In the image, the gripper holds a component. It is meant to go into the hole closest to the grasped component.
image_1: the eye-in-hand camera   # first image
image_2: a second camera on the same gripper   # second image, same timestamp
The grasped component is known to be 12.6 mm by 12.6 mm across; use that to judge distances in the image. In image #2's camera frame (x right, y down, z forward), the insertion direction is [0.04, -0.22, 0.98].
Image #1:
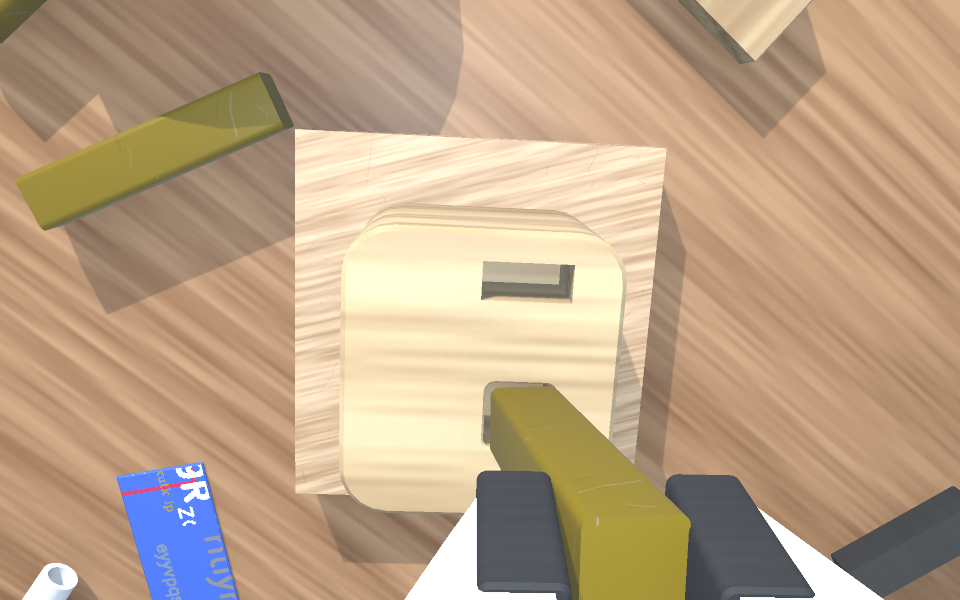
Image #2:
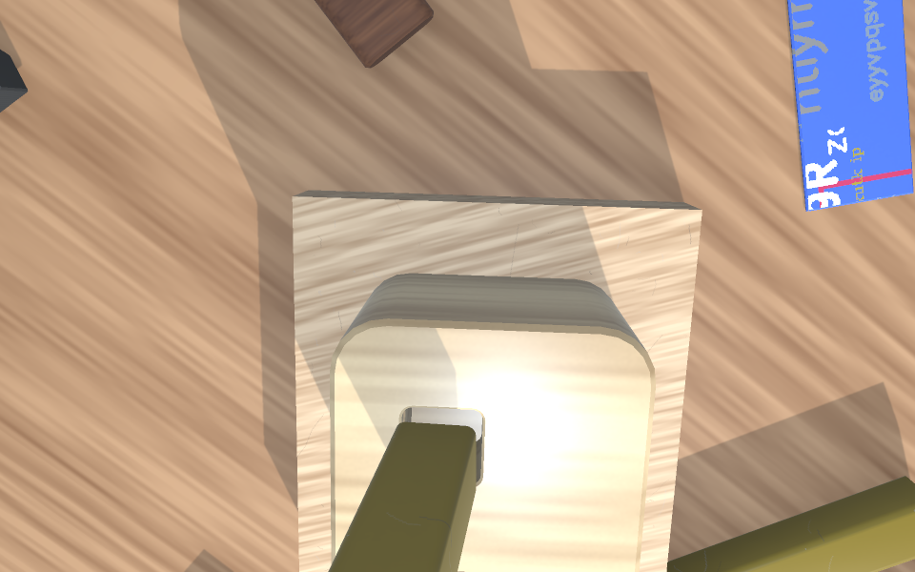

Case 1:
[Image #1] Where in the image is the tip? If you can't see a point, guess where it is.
(524, 420)
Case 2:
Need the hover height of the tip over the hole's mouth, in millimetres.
3.3
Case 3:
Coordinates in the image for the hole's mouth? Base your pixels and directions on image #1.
(519, 417)
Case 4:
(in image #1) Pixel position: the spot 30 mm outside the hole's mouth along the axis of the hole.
(537, 490)
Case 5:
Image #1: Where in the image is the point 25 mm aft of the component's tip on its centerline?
(558, 466)
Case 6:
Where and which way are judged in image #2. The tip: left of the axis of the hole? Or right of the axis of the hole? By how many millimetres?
0.5 mm left
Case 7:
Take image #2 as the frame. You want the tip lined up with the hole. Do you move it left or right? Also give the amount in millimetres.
0.5 mm right
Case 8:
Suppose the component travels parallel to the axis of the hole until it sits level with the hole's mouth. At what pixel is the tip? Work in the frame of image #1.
(522, 413)
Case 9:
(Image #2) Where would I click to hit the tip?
(436, 459)
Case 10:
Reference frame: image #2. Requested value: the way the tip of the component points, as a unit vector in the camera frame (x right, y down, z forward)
[0.15, -0.30, 0.94]
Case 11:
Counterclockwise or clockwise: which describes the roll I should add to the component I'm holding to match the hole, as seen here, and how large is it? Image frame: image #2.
Clockwise, 1.7°.
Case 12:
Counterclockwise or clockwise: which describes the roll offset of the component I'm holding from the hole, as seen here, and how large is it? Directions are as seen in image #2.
Counterclockwise, 1.7°.
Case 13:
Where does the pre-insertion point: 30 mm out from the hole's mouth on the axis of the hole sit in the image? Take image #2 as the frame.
(426, 551)
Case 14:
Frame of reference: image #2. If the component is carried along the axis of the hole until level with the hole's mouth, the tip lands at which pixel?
(437, 450)
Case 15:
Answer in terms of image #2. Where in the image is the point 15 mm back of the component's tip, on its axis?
(417, 516)
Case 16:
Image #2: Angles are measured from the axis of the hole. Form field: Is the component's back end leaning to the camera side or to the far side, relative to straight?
The back end leans 6.2° to the far side.
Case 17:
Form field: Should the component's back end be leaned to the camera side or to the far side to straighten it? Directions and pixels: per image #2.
The back end should be leaned 6.2° to the camera side.
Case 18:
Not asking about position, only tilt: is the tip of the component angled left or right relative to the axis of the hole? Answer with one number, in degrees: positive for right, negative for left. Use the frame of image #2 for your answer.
5.6
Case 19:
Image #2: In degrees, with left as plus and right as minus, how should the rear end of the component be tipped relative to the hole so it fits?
-5.6°
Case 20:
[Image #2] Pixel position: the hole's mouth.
(441, 447)
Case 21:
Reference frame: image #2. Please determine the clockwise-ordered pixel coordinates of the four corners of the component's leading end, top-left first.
(395, 421), (476, 426), (476, 497), (398, 491)
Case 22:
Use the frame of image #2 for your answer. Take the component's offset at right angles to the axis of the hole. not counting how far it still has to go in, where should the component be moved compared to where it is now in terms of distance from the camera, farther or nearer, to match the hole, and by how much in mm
nearer, 0.7 mm
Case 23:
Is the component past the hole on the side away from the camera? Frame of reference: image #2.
Yes
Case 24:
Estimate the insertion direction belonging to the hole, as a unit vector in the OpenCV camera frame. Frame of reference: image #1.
[-0.04, -0.23, 0.97]
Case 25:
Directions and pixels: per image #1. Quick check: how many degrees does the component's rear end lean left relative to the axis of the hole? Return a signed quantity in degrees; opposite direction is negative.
-7.6
